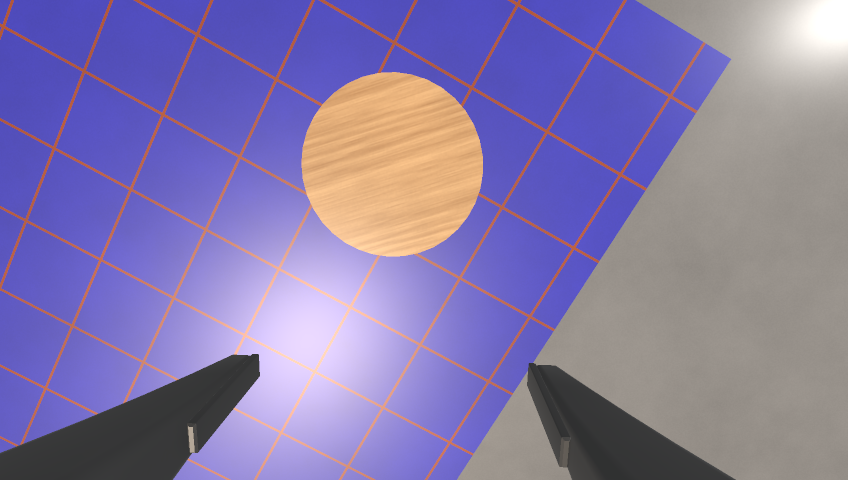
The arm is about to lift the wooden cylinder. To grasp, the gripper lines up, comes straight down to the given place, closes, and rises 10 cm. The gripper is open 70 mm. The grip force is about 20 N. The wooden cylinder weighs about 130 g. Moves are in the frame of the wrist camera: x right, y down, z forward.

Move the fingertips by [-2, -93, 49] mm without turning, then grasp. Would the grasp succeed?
No

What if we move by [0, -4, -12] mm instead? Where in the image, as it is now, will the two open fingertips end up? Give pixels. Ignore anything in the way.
[241, 361] and [539, 371]

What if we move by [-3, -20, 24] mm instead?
[277, 279] and [498, 286]

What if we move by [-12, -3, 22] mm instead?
[248, 335] and [472, 342]

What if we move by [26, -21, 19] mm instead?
[369, 279] and [600, 285]

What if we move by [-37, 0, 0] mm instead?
[118, 364] and [383, 373]

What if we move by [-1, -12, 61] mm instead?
[313, 292] and [488, 297]
